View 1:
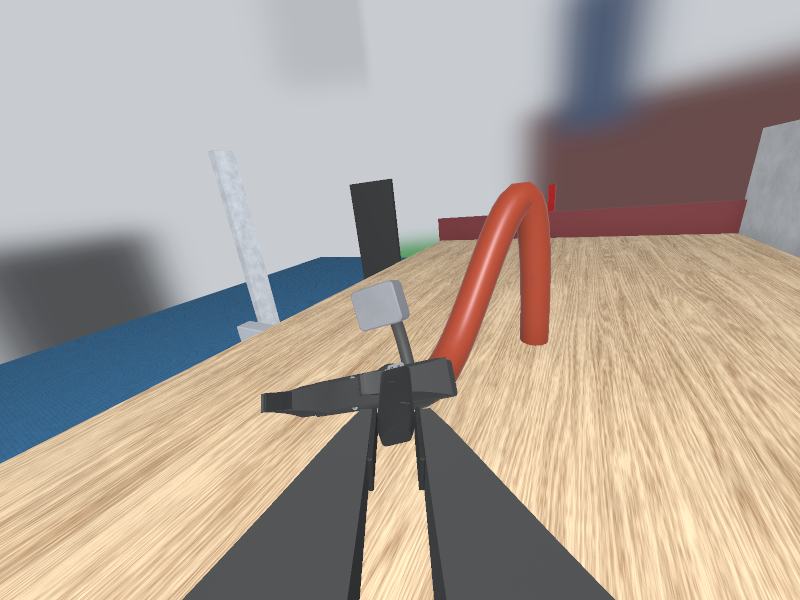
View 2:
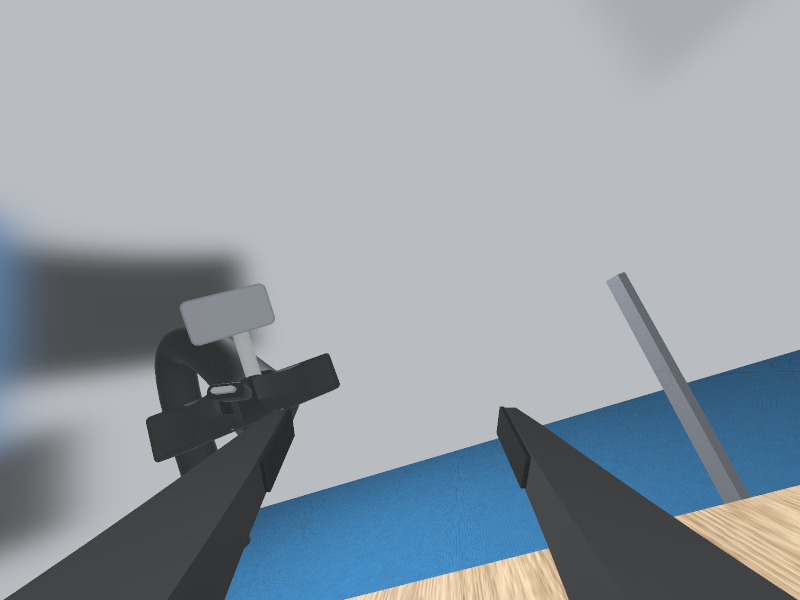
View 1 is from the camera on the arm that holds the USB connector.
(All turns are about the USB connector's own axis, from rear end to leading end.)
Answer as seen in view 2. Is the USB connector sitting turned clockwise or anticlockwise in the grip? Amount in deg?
16 deg clockwise

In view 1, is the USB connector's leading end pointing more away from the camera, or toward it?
away

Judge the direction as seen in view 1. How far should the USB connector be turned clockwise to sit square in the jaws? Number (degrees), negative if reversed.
16
